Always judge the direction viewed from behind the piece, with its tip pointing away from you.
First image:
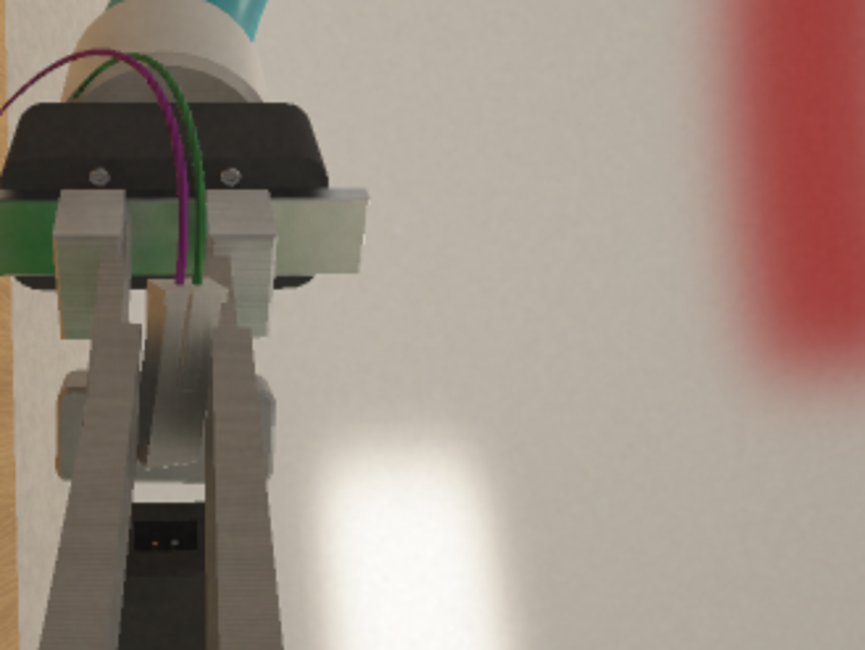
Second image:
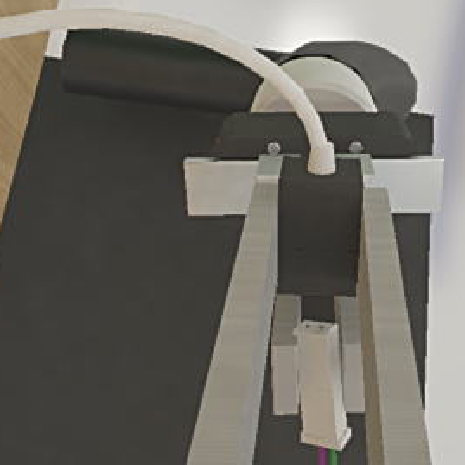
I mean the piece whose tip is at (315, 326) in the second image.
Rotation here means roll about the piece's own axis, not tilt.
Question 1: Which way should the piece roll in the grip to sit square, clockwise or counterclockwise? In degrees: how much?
clockwise, 28.0°
